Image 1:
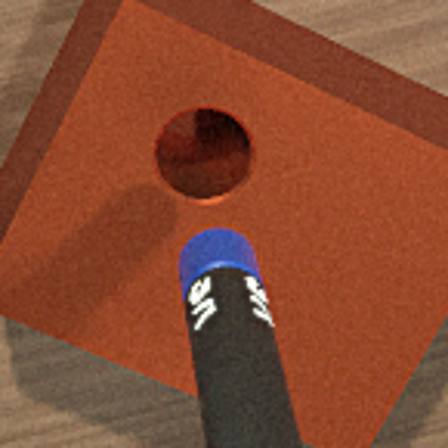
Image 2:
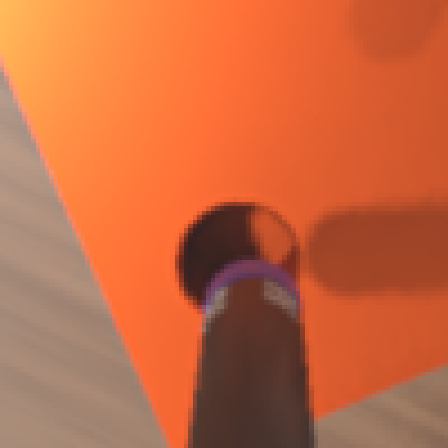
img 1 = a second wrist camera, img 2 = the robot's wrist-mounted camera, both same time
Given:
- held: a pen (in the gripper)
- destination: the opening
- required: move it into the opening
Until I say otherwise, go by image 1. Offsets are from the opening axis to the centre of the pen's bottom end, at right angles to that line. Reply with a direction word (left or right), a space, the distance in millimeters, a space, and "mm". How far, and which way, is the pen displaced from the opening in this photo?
left 1.0 mm
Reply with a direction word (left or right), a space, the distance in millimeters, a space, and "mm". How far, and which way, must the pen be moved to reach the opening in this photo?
right 1.0 mm
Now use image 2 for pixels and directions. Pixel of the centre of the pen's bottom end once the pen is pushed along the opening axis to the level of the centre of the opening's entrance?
(259, 250)
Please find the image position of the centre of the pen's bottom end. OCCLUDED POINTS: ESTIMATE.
(253, 305)
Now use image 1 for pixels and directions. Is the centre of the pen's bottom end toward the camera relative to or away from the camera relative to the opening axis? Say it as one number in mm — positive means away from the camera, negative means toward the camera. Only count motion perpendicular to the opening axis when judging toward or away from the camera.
1.9
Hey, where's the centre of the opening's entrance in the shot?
(204, 156)
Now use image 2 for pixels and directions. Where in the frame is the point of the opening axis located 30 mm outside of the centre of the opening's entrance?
(226, 341)
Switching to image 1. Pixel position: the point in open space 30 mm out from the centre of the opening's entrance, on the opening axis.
(229, 270)
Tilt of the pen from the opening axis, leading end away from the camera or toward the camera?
toward
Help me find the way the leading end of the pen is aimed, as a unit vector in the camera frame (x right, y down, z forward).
[-0.13, -0.41, 0.90]
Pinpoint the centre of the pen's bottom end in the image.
(216, 260)
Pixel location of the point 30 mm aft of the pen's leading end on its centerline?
(248, 422)
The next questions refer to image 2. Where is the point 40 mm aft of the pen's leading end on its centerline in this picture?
(251, 424)
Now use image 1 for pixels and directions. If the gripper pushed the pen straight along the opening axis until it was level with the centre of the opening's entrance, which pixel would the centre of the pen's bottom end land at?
(198, 174)
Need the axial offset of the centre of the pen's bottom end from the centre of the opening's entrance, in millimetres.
22.8 mm
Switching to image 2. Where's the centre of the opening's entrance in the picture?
(238, 263)
